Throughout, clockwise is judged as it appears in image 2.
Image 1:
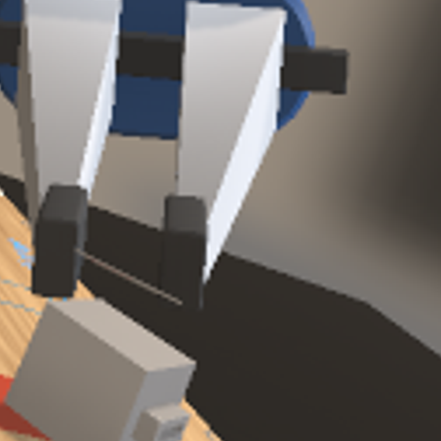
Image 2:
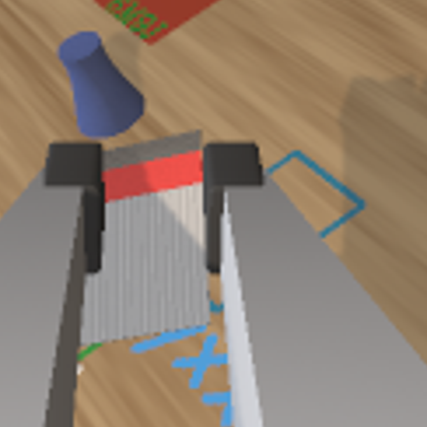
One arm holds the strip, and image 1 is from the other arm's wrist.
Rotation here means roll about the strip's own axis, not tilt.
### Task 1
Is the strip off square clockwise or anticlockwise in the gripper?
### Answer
Anticlockwise
